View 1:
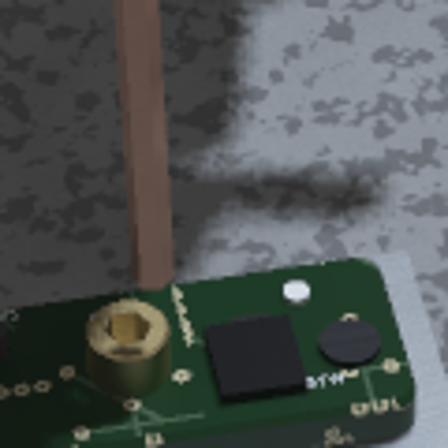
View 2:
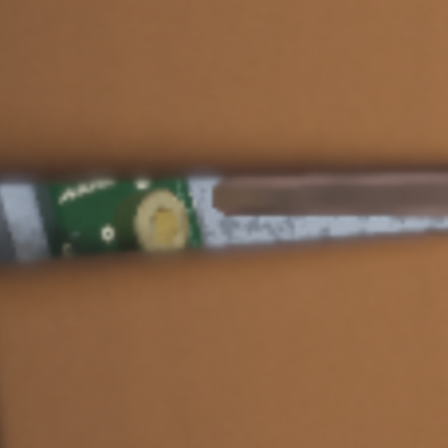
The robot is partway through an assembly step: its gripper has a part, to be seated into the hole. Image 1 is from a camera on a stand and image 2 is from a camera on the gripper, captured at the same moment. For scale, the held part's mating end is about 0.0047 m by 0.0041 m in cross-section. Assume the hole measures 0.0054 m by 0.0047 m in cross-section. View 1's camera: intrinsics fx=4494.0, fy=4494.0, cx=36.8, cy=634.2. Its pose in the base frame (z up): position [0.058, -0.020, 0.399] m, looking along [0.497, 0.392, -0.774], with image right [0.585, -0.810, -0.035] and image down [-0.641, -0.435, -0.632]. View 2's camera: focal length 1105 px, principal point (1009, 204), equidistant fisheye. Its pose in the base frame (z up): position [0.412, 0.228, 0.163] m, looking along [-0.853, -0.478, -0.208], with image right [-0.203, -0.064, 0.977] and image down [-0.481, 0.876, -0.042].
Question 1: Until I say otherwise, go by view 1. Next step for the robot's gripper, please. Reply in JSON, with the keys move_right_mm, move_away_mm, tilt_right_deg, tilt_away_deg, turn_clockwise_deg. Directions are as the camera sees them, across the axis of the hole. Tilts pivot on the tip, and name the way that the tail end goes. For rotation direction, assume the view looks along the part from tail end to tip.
{"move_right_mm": -3.0, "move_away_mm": 2.8, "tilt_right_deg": 2, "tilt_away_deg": -5, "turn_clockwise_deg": -15}
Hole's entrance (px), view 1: (128, 328)
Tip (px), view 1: (153, 278)
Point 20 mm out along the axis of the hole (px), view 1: (124, 201)
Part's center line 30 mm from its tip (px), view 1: (139, 61)
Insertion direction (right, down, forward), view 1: [0.03, 0.63, 0.77]
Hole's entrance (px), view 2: (164, 225)
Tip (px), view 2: (223, 196)
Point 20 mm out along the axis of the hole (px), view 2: (251, 220)
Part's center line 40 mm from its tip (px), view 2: (423, 194)
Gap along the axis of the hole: 11 mm
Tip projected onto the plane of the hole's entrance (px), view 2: (177, 200)
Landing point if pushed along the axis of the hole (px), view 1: (155, 346)
